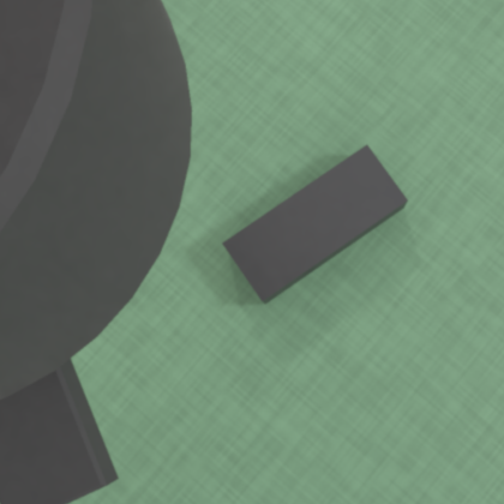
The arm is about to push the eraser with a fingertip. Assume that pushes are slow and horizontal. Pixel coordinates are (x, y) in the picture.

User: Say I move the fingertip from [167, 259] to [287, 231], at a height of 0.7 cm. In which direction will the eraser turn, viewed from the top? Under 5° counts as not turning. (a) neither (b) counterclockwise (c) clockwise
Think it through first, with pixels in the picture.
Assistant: In the picture, it goes mostly right.
The center of mass is at [315, 225].
The push's line passes through the center of mass.
Pushing right, through the center of mass, slides it with almost no turn.
Answer: a
